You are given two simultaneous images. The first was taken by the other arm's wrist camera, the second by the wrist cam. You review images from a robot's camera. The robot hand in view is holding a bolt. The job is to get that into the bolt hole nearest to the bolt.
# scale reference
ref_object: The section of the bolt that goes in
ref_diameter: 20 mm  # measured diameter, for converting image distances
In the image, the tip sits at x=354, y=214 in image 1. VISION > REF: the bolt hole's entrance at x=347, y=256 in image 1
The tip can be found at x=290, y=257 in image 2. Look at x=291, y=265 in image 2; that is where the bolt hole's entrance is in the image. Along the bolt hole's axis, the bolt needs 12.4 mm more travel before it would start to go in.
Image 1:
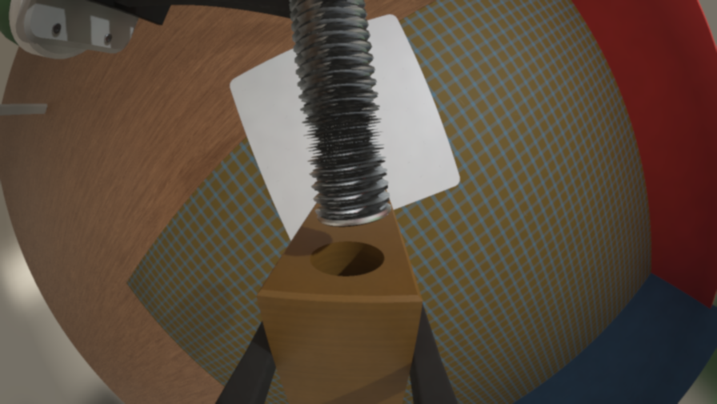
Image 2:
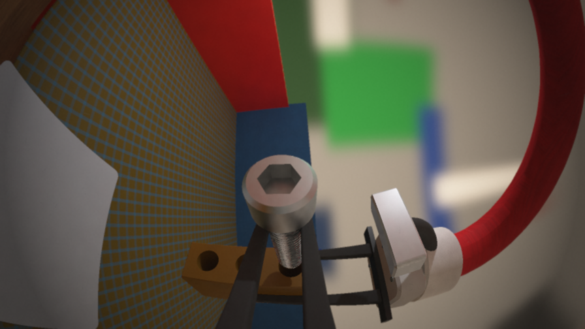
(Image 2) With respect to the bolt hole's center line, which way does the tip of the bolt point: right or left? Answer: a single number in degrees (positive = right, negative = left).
+1

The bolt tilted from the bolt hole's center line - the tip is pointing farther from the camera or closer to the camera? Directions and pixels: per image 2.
farther

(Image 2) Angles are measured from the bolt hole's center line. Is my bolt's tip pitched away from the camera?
Yes.

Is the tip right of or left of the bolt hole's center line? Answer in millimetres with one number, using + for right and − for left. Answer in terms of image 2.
+0.2

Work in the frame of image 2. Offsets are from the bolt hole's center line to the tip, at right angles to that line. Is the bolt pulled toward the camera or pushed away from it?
pushed

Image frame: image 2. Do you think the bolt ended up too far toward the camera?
No
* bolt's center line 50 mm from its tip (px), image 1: x=329, y=25
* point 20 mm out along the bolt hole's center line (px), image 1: x=345, y=185
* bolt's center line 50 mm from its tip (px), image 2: x=286, y=228
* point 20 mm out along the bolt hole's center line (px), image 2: x=290, y=255
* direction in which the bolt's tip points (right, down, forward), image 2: [0.04, 0.70, 0.71]
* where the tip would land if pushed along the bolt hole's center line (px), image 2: x=291, y=263
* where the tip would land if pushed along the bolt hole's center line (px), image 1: x=354, y=256
